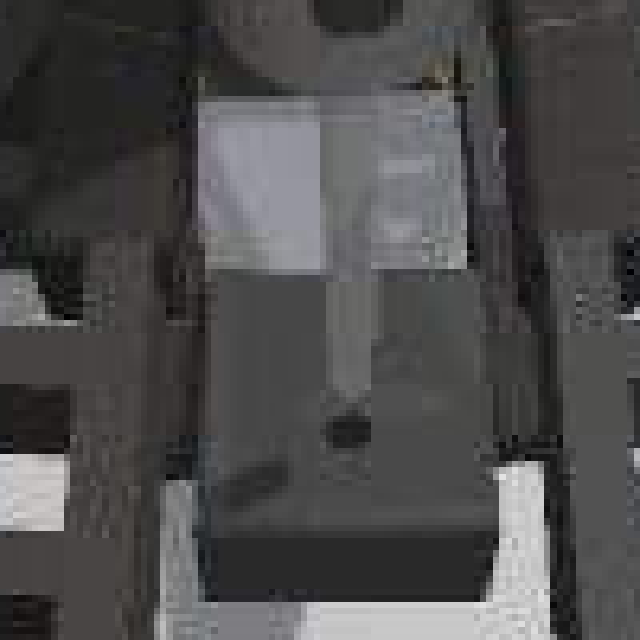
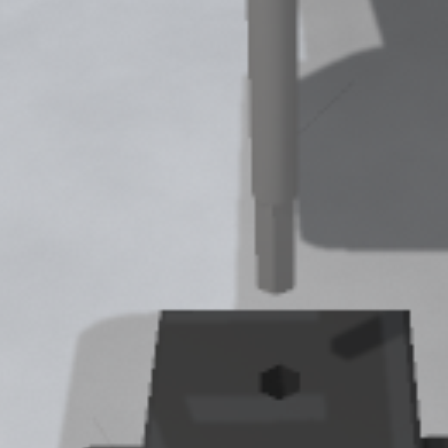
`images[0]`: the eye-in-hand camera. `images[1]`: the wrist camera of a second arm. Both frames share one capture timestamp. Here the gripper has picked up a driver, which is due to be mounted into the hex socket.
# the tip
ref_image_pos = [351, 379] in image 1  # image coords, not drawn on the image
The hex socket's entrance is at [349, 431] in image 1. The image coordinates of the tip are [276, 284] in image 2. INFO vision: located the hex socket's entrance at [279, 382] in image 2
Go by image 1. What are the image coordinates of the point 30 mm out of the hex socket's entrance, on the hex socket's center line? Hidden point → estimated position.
[352, 242]
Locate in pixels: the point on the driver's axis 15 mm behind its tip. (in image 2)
[274, 141]
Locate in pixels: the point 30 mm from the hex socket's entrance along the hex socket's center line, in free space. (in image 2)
[269, 144]
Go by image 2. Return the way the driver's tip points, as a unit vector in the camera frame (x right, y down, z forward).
[0.02, 0.75, 0.67]
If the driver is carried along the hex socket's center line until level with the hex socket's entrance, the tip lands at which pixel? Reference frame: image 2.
[279, 367]
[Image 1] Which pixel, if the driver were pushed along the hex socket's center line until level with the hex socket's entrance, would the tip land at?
[350, 449]
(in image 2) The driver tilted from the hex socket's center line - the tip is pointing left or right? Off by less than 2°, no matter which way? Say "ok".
ok
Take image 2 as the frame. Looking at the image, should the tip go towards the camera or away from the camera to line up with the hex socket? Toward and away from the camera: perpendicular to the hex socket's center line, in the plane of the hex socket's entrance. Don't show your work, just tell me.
Towards
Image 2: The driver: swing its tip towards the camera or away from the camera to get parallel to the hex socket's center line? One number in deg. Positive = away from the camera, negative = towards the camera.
8
